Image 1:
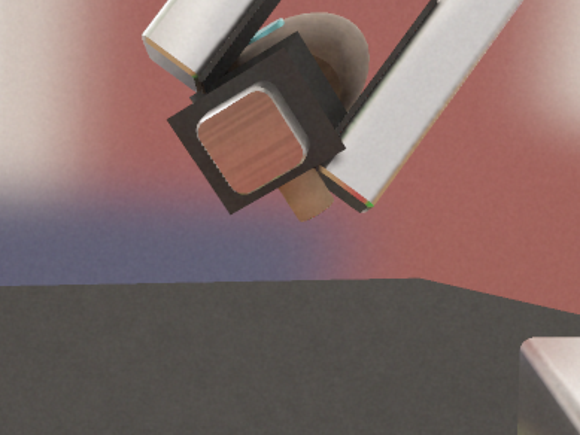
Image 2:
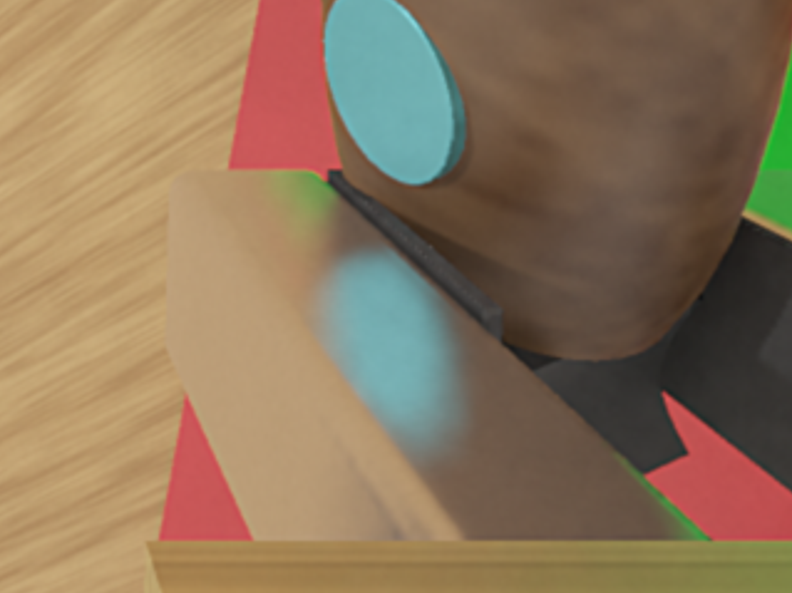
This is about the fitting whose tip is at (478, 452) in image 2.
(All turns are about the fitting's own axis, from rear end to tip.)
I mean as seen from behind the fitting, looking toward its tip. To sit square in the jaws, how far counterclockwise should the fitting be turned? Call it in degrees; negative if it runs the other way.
-24
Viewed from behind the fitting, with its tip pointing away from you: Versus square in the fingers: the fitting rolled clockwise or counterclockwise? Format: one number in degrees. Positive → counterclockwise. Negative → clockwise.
24
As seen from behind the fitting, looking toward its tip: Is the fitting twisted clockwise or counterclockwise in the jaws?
Counterclockwise
